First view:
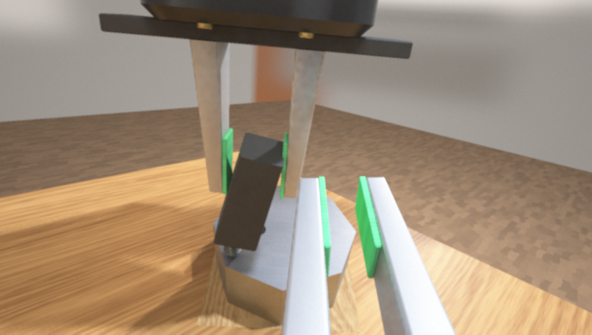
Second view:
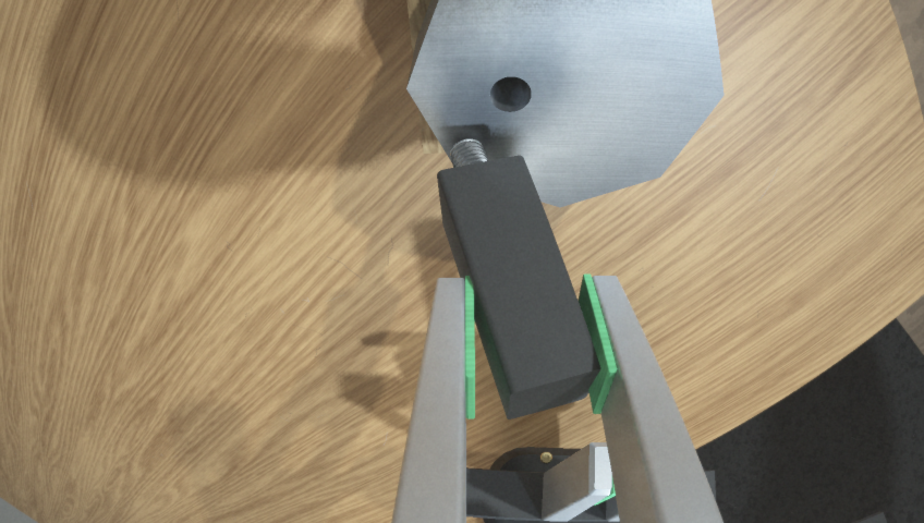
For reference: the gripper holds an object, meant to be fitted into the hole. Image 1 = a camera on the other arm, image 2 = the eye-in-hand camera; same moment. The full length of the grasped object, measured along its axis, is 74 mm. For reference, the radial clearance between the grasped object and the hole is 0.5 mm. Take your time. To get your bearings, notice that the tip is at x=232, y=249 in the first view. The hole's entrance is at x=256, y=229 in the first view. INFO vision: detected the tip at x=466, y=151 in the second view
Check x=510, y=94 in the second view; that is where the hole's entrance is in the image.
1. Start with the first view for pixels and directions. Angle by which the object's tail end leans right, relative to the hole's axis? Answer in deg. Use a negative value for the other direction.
12

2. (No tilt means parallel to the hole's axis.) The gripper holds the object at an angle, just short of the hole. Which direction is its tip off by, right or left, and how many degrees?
Left, 12 degrees

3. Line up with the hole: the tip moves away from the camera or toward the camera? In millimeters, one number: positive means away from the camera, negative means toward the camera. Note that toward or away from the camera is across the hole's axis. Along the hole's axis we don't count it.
15.9

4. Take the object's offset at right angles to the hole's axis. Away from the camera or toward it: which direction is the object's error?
Toward the camera.

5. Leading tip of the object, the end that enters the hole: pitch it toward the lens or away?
Toward the lens

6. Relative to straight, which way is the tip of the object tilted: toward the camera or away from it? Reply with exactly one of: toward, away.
away
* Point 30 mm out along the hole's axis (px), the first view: x=257, y=191
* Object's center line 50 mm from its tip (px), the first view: x=251, y=187
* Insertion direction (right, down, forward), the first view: [-0.08, 0.82, 0.56]
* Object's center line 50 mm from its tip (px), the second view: x=518, y=298
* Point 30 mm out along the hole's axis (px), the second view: x=521, y=163
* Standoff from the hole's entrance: 1.2 mm
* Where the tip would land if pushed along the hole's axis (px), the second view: x=466, y=148
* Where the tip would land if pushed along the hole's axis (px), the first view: x=232, y=250
